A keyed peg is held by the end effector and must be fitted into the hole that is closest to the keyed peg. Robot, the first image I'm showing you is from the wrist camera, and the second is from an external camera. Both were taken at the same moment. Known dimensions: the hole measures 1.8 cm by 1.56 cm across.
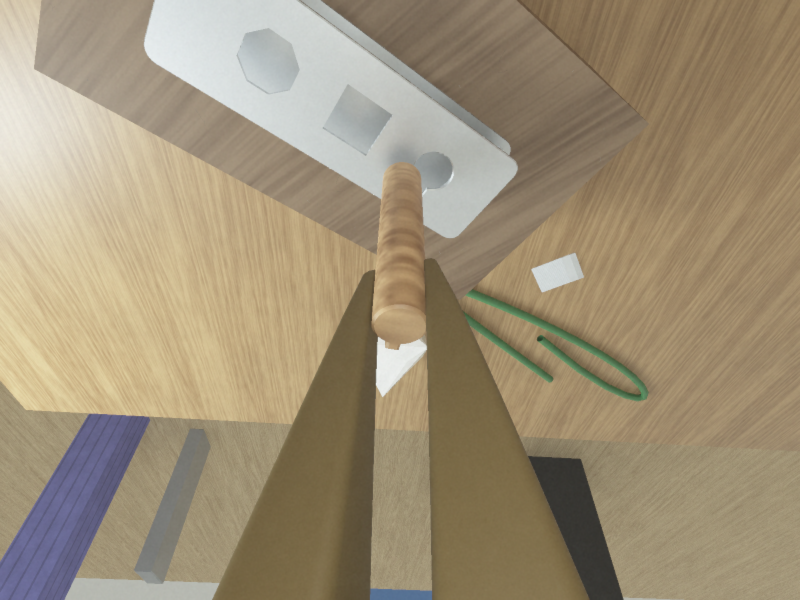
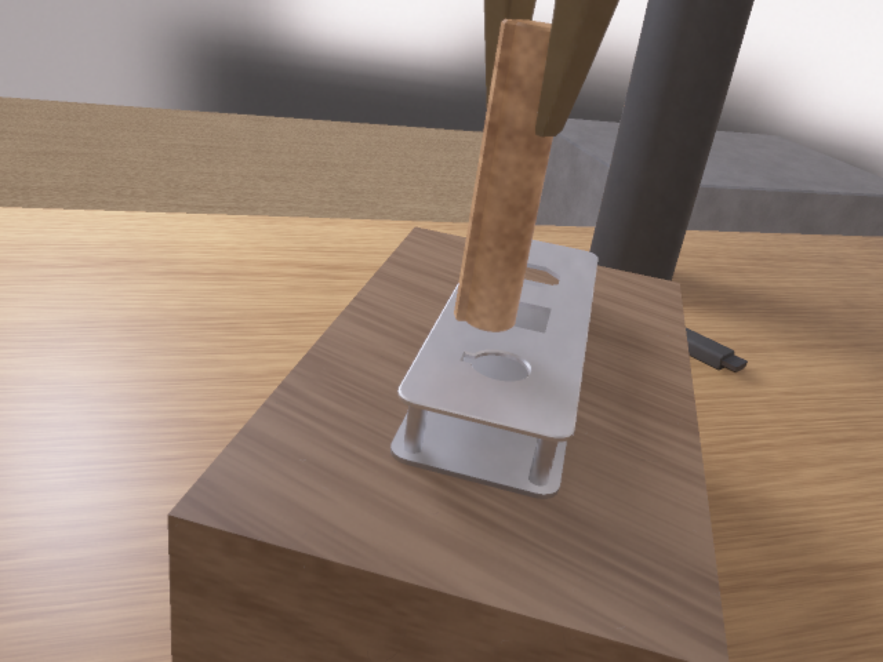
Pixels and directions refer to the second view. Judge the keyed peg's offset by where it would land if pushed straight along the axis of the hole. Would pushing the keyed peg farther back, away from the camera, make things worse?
Yes

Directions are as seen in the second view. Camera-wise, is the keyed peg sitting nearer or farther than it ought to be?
farther

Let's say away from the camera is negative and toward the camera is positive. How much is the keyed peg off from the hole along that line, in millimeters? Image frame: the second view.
-10.7 mm

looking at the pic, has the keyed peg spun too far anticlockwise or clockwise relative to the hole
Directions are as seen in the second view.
anticlockwise

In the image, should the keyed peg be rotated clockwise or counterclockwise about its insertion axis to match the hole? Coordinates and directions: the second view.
clockwise

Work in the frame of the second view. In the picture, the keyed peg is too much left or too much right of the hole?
Too much left

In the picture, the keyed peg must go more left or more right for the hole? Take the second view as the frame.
More right

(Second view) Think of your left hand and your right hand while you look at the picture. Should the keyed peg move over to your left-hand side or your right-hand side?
It should move over to the right-hand side.
